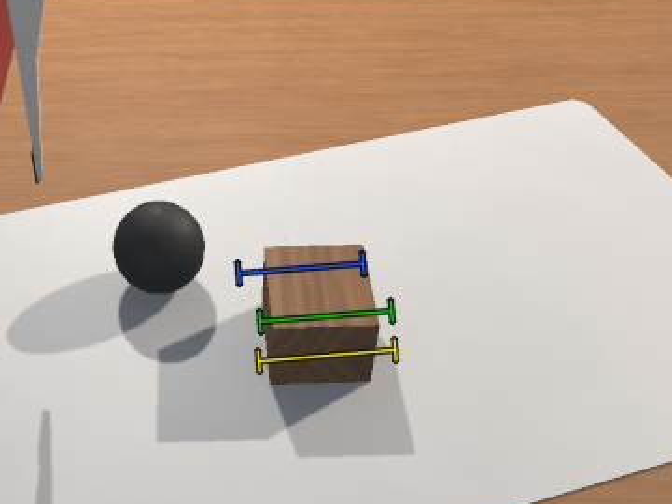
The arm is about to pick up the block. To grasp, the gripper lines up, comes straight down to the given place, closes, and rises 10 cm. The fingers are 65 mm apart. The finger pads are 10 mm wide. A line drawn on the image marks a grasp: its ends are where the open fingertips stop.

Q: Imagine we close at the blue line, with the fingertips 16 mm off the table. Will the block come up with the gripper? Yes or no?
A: No
